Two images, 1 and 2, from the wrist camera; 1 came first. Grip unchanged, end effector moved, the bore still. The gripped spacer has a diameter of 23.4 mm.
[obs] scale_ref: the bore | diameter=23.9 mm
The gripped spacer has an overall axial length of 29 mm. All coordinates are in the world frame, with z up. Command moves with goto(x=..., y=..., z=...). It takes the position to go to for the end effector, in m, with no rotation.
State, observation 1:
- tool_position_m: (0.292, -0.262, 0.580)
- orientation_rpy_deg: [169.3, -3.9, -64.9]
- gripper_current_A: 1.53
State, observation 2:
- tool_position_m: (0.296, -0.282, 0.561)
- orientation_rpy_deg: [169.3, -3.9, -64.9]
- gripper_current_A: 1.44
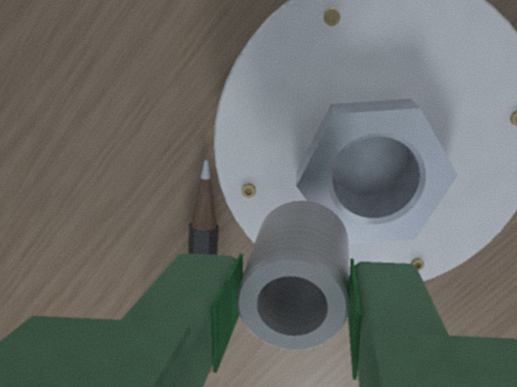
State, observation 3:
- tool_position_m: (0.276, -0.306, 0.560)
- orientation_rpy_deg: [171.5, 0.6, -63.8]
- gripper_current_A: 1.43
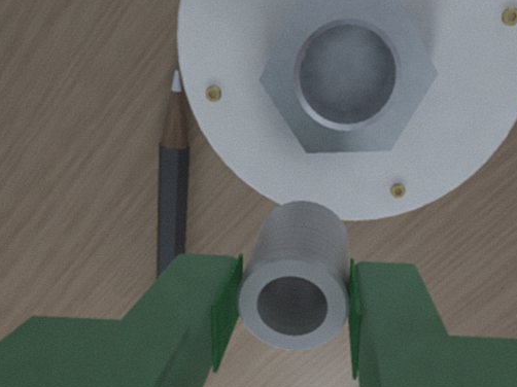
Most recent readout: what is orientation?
[171.5, 0.6, -63.8]

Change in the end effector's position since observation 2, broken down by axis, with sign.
(-0.020, -0.024, -0.001)

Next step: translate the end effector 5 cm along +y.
goto(x=0.276, y=-0.256, z=0.560)
